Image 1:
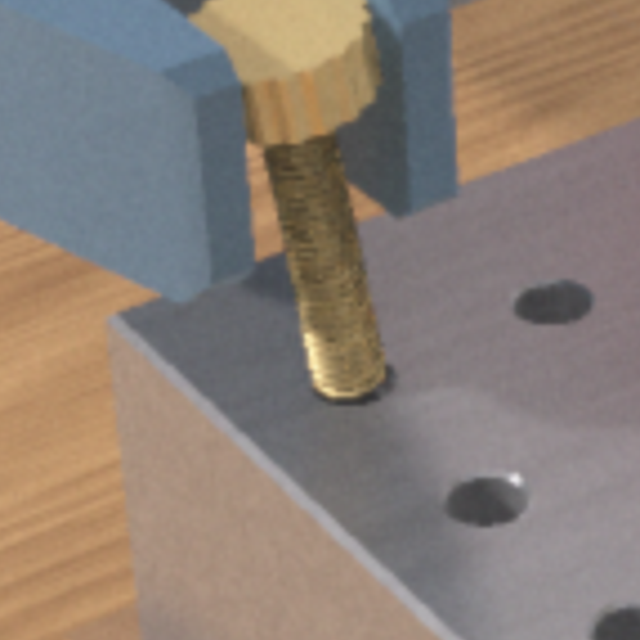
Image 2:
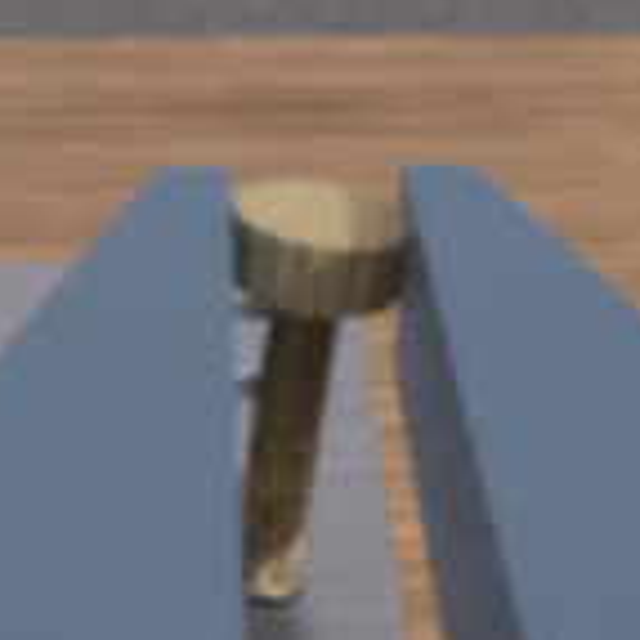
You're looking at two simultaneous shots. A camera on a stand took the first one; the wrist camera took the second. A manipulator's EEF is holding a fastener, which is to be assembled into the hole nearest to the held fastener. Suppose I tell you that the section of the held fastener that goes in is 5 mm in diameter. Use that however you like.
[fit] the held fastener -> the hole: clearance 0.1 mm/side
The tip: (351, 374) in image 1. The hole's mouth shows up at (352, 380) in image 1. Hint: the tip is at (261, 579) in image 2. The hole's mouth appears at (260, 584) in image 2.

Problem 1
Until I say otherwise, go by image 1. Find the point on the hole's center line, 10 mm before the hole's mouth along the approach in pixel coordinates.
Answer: (344, 251)

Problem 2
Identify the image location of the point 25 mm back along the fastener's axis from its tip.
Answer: (280, 59)

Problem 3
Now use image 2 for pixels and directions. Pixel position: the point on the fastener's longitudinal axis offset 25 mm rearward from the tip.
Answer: (316, 247)

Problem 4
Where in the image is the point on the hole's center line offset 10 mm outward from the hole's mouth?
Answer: (260, 456)

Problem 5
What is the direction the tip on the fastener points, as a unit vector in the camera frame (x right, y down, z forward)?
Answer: [-0.14, 0.91, 0.39]

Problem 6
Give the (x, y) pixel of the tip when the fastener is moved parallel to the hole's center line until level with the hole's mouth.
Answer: (261, 585)

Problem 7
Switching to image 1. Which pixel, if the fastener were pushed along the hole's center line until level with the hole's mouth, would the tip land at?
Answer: (351, 380)

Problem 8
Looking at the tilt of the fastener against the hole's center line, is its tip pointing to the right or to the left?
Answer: right

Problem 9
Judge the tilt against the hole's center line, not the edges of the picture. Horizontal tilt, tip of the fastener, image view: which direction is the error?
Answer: Right

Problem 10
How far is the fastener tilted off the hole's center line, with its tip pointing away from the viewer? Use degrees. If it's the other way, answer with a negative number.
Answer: 4

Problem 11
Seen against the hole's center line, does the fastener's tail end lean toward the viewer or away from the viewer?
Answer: toward
